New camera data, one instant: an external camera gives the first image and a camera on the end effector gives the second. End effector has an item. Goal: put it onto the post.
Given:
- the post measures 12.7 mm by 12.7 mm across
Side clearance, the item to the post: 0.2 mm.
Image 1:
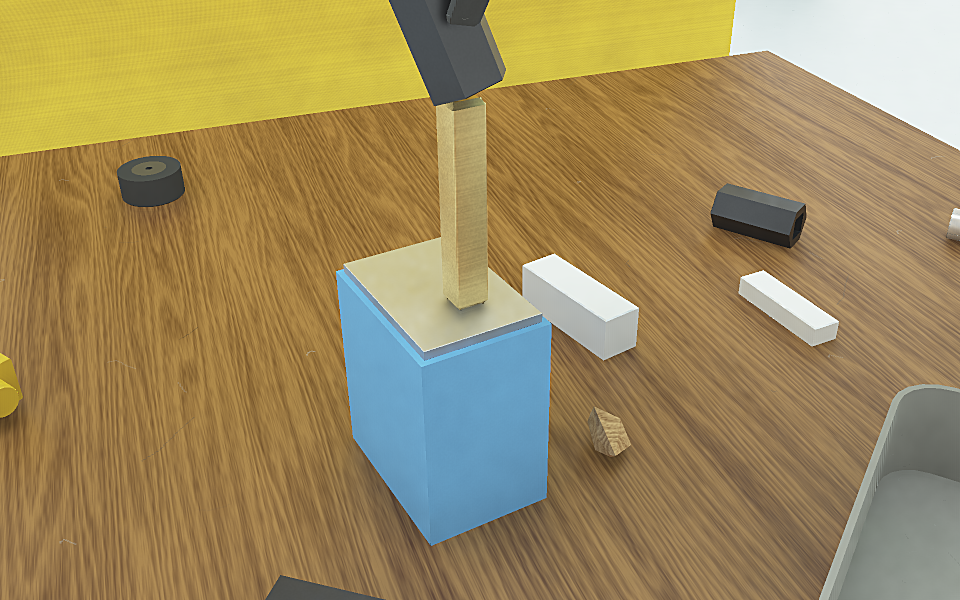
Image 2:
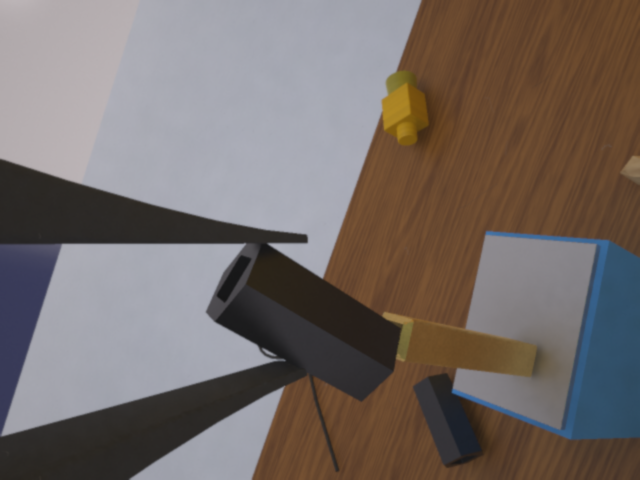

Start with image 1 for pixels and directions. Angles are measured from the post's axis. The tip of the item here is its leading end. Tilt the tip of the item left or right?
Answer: Left
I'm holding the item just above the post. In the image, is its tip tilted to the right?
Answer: Yes
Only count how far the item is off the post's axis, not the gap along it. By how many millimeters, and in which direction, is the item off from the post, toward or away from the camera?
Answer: 7.1 mm toward the camera
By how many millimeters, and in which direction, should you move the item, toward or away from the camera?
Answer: 7.1 mm away from the camera
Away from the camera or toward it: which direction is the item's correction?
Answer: Away from the camera.
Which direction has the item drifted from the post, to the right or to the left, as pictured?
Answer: It has drifted to the right.
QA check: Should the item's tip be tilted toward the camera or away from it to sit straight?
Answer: The tip should be tilted 9° away from the camera.
